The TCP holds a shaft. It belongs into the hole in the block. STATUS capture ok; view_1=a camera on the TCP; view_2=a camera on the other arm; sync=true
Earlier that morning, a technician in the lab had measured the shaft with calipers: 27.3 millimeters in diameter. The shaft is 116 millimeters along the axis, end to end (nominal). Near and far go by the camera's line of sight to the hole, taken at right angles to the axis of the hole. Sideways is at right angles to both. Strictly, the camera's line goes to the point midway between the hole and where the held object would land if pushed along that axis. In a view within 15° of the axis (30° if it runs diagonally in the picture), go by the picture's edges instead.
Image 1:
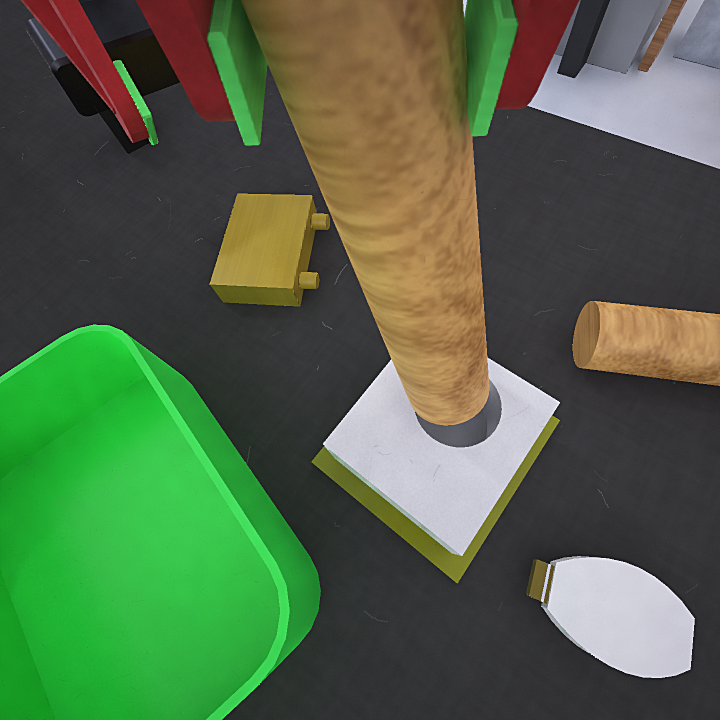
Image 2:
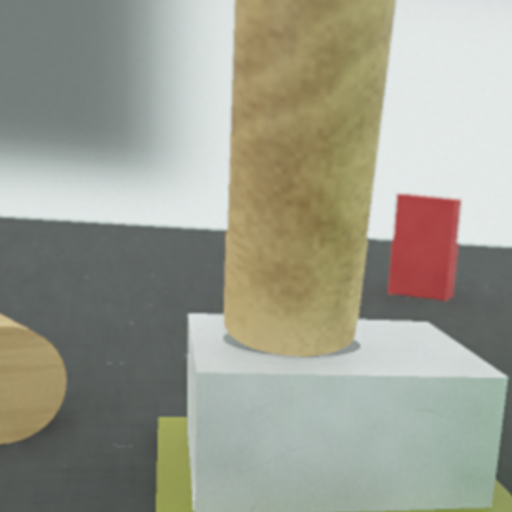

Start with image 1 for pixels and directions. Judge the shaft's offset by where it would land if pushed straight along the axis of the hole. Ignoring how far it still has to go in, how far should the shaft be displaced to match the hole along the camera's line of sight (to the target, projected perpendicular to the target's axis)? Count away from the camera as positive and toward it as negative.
-2.8 mm

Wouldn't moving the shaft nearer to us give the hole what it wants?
Yes

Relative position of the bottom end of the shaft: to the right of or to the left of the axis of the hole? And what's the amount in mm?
5.0 mm left

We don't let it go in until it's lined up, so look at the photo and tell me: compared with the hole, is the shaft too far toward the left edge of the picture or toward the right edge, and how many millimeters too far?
Toward the left edge, 5.0 mm

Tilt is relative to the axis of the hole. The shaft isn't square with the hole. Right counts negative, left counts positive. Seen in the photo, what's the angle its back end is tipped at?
14°

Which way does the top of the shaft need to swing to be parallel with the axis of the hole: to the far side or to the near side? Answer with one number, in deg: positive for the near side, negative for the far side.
5

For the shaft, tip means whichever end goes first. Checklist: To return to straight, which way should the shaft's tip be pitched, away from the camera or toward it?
The tip should be pitched 5° away from the camera.
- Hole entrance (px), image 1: [457, 404]
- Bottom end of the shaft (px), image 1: [447, 387]
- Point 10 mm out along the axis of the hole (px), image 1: [461, 395]
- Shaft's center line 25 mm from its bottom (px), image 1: [437, 346]
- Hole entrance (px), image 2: [292, 340]
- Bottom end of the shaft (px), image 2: [290, 325]
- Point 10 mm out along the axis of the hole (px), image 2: [294, 295]
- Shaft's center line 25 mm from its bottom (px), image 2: [300, 208]
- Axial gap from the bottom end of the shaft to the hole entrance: 4.5 mm
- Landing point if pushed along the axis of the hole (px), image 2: [289, 346]
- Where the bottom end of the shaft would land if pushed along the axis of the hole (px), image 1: [446, 392]
